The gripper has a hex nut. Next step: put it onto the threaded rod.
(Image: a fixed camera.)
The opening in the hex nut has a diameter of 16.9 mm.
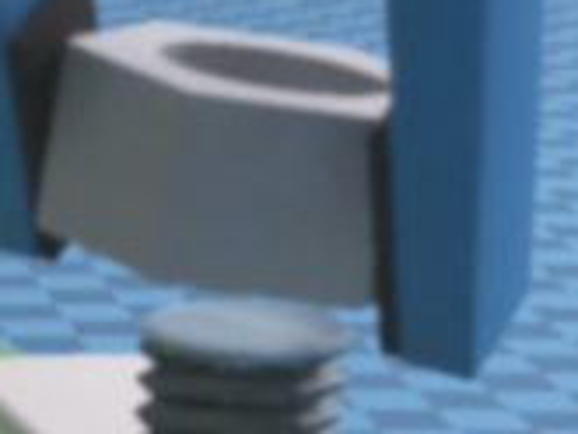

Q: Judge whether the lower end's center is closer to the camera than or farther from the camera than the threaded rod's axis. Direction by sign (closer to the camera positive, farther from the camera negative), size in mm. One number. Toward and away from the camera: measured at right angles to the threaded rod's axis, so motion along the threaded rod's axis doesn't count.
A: 3
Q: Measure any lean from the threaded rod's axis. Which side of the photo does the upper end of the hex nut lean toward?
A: The right.
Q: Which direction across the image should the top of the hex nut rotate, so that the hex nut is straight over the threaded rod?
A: Left
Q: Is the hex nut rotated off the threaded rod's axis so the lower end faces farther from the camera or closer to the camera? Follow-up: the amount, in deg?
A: 1.2° farther
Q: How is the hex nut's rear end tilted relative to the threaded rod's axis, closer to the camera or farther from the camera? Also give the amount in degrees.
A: 1.2° closer
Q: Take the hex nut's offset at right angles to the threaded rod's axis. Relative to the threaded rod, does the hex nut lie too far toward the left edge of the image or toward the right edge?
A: It lies too far toward the left edge.
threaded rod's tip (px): (246, 322)
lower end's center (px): (236, 253)
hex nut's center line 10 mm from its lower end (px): (263, 118)
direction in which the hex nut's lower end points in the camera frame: [-0.13, 0.91, 0.39]
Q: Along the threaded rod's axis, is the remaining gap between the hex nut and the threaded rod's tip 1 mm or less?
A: no
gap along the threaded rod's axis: 6 mm
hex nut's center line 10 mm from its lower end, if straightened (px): (247, 116)
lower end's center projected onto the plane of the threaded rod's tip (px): (230, 331)
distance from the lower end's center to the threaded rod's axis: 3 mm
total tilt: 6.8°
